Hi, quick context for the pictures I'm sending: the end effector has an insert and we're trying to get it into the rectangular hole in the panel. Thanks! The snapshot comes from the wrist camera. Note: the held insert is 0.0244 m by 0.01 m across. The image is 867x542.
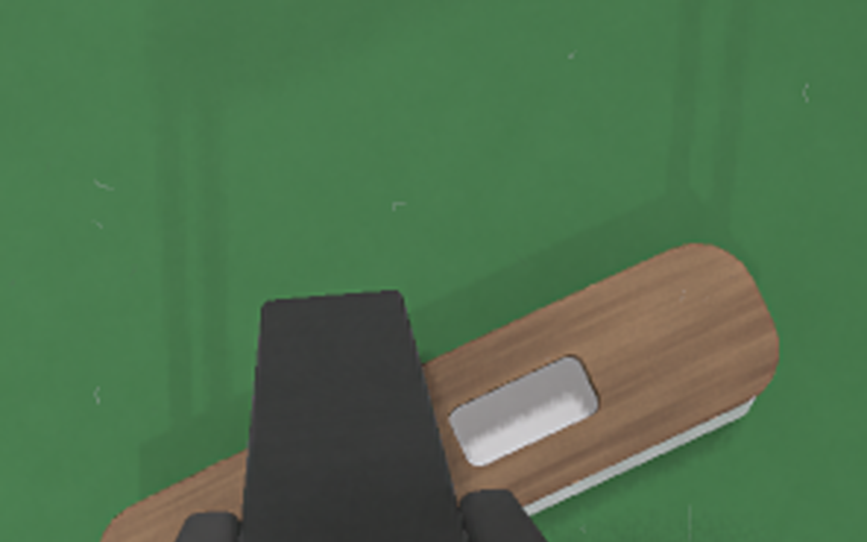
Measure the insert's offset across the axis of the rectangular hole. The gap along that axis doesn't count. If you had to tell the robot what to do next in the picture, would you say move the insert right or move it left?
I'd say move it right.
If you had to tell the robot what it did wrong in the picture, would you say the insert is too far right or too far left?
I'd say it's too far left.
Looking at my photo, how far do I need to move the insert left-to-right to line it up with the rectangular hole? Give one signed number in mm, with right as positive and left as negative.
+32.8 mm
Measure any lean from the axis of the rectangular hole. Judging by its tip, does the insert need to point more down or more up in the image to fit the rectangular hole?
down
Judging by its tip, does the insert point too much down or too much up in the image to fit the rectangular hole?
up
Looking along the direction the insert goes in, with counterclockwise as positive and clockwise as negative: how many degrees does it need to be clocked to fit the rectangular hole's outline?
22°
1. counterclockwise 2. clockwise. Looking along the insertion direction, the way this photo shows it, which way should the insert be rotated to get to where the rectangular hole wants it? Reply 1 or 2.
1
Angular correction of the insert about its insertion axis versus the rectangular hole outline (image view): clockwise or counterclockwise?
counterclockwise
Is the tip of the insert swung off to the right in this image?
No.
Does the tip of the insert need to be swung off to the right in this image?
Yes.
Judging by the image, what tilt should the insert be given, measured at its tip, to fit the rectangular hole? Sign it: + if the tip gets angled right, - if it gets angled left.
7°
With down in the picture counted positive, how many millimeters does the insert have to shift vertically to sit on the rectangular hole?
14.9 mm
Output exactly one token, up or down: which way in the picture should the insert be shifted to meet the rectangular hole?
down
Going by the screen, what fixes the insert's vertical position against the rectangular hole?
Bring it lower
